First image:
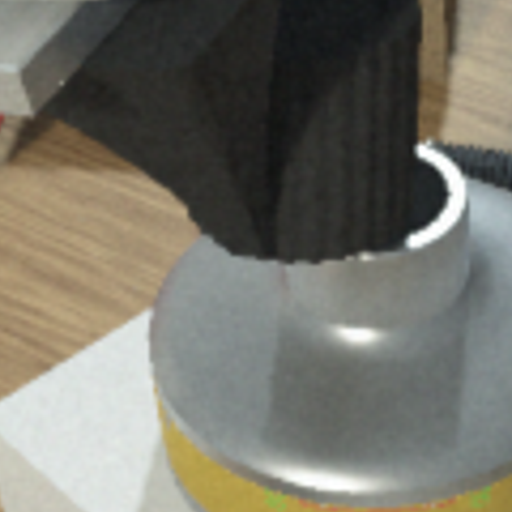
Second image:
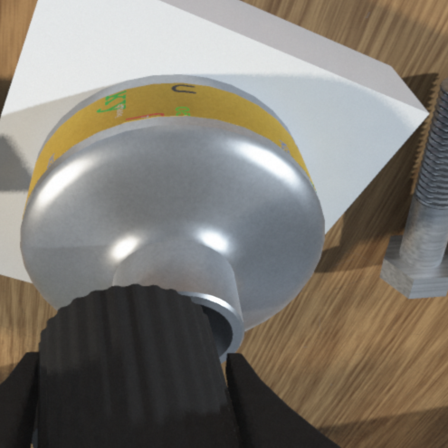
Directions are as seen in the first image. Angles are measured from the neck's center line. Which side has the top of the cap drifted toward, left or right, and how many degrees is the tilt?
Right, 4°
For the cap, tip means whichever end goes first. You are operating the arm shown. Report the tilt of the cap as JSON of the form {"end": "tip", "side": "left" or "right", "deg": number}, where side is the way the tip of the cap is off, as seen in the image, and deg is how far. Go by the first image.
{"end": "tip", "side": "left", "deg": 4}
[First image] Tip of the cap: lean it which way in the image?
Right
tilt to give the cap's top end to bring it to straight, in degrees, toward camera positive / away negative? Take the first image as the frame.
+6°
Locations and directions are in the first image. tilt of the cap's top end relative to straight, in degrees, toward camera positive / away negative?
-6°
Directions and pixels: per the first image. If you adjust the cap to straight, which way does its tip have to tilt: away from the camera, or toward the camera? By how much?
Away from the camera, 6 degrees
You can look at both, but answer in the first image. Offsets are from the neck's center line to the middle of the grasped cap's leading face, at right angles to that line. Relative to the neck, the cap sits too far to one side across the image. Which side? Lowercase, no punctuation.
left
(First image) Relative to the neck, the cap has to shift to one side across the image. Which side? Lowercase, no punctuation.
right
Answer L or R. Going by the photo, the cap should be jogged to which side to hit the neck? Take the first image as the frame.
R
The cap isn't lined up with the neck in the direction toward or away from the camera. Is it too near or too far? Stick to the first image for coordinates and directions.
Too near
